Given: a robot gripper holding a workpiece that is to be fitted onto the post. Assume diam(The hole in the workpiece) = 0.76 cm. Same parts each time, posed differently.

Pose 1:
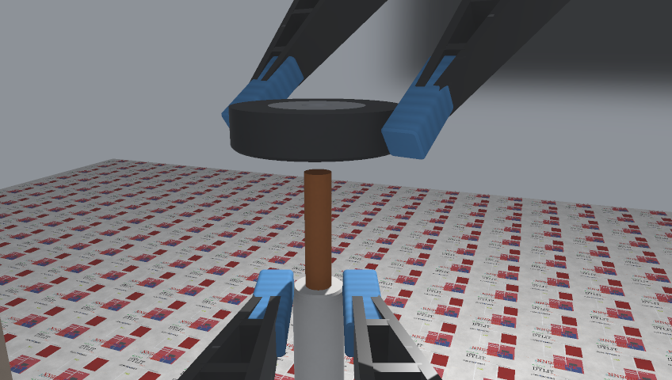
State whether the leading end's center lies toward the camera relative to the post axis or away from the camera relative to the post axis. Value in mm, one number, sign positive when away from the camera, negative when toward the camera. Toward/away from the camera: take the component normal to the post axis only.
0

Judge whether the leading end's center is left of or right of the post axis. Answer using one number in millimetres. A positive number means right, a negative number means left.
0

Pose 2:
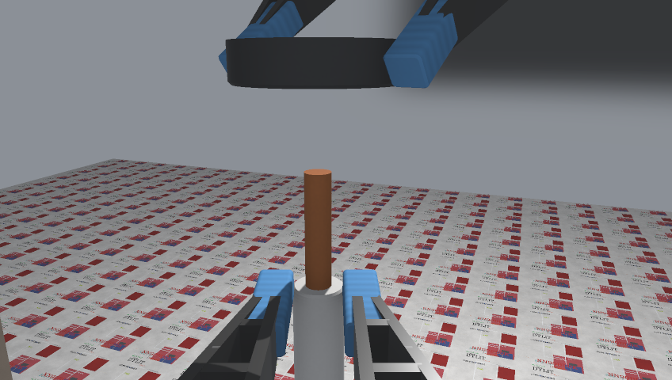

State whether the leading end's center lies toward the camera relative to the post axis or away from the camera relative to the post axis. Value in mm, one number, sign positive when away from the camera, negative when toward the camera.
0

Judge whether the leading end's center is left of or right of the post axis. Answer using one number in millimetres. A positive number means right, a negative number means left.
0
